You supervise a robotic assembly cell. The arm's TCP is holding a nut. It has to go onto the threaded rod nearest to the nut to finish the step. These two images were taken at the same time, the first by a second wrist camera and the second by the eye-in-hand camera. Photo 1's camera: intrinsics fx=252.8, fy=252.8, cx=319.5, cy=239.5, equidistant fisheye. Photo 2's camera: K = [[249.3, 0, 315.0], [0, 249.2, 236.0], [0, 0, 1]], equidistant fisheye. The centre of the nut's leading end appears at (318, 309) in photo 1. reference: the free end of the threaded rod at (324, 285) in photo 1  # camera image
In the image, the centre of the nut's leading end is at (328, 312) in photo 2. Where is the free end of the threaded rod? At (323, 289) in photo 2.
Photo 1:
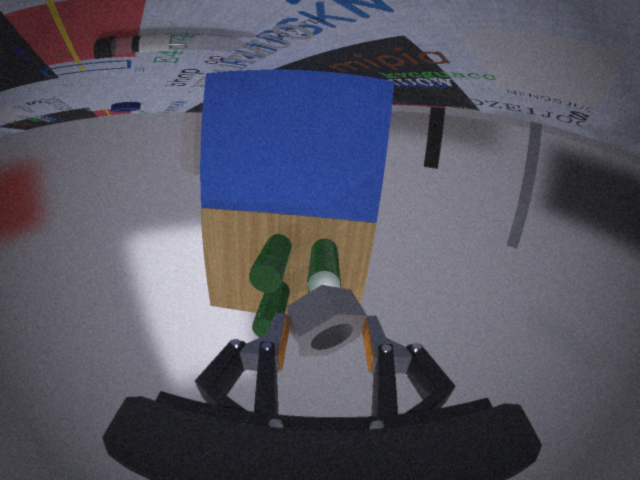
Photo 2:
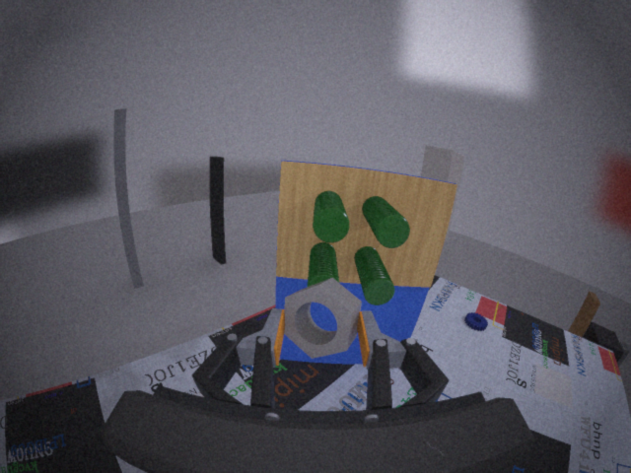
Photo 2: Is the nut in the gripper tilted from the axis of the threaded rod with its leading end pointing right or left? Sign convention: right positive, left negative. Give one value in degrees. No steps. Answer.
22

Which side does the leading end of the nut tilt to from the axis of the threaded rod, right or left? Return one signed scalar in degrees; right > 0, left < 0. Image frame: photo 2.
22

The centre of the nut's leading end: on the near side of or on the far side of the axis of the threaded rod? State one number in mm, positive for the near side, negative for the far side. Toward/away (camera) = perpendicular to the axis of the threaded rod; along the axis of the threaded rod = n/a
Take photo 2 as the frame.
0.5

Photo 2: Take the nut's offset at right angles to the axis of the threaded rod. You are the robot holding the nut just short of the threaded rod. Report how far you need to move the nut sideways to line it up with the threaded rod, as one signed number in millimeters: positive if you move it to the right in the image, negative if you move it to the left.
-3.0 mm

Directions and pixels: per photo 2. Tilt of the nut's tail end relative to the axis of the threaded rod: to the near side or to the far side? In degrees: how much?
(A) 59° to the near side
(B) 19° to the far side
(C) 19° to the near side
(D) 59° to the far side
C

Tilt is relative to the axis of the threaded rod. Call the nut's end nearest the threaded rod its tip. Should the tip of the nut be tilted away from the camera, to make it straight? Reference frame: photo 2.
No
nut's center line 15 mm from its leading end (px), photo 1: (328, 329)
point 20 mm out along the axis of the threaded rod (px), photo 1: (323, 302)
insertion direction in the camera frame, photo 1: [0.02, -0.36, 0.93]
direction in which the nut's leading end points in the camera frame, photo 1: [-0.37, -0.59, 0.72]
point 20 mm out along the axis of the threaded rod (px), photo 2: (323, 306)
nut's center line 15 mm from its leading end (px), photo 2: (319, 320)
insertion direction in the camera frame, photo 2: [0.02, -0.36, 0.93]
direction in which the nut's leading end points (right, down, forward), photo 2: [0.40, -0.04, 0.91]
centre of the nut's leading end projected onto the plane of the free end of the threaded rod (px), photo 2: (327, 288)
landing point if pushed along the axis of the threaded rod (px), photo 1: (319, 285)

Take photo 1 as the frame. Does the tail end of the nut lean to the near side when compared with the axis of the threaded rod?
no

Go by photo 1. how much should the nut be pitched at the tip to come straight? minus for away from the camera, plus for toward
-18°

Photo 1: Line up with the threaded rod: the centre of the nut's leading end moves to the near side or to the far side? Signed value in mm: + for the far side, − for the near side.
-0.6

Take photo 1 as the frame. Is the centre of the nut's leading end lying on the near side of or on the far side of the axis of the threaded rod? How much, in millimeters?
0.6 mm to the far side
